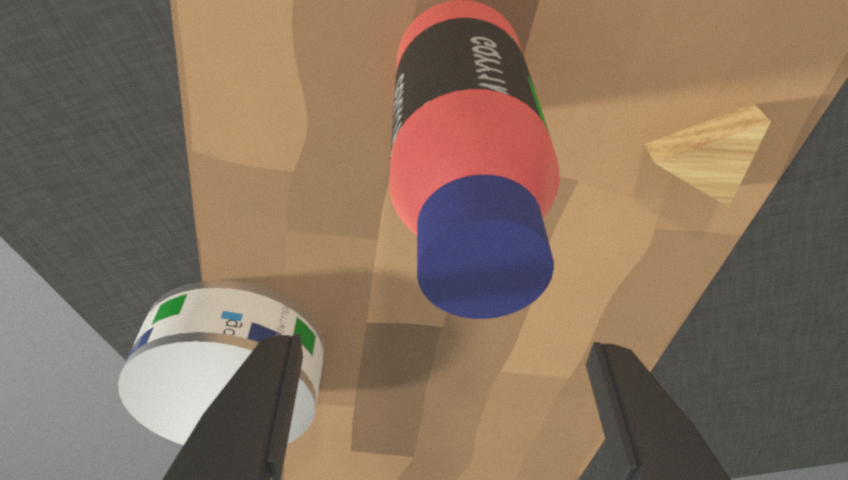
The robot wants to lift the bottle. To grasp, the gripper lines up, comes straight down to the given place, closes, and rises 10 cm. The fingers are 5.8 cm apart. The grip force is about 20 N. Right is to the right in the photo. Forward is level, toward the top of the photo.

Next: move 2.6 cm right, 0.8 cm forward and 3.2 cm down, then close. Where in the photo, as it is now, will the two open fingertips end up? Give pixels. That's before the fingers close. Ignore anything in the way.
(430, 214) and (675, 222)

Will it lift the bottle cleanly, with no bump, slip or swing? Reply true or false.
false
